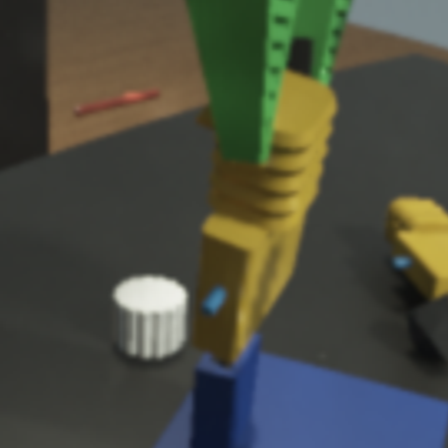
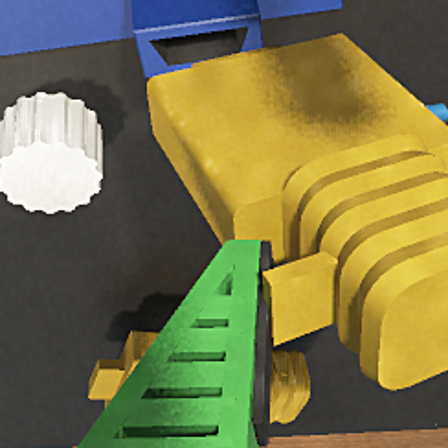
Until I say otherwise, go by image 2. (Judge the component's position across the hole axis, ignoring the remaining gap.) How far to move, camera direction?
3.8 mm away from the camera.
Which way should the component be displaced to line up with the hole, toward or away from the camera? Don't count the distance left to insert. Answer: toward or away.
away
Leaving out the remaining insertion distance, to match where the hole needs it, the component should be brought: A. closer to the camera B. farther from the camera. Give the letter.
B
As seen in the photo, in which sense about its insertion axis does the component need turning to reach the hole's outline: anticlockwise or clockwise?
anticlockwise
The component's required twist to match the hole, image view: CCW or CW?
CCW
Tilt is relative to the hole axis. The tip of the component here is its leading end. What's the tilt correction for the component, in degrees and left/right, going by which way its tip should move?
16° right
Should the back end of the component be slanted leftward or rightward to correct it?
It should be slanted leftward.
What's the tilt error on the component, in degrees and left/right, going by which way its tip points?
16° left
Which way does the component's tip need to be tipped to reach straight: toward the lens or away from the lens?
Toward the lens, by 7°.
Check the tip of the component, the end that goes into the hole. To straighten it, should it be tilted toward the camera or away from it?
Toward the camera
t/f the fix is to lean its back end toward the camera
false
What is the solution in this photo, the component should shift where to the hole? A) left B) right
A
